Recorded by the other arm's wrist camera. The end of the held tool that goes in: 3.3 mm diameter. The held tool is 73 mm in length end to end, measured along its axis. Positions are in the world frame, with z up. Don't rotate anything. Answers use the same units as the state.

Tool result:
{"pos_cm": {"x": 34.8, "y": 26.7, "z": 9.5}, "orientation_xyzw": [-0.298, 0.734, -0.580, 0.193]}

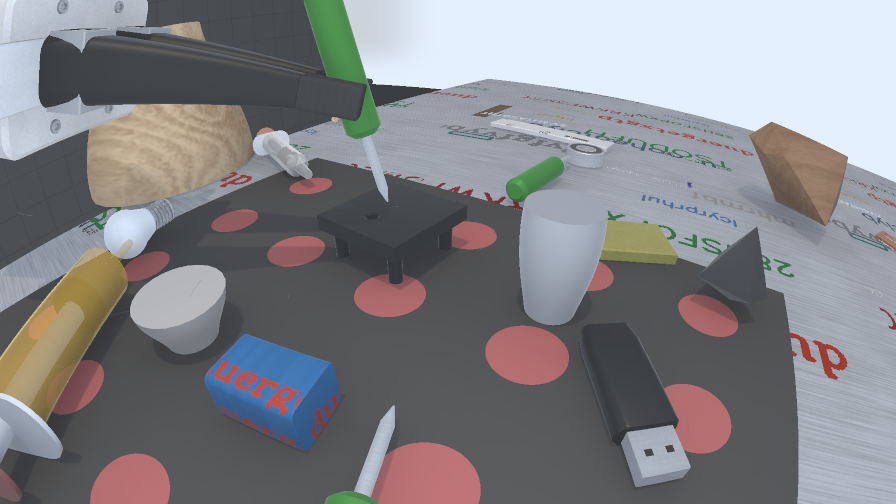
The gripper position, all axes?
{"x": 34.8, "y": 26.7, "z": 9.5}

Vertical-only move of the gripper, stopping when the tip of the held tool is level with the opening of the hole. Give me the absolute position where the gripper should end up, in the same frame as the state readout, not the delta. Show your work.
Now at {"x": 34.8, "y": 26.7, "z": 9.5}
Move by {"x": 0.0, "y": 0.0, "z": -0.5}
x: 34.8 + 0.0 = 34.8
y: 26.7 + 0.0 = 26.7
z: 9.5 - 0.5 = 9.0
=> {"x": 34.8, "y": 26.7, "z": 9.0}
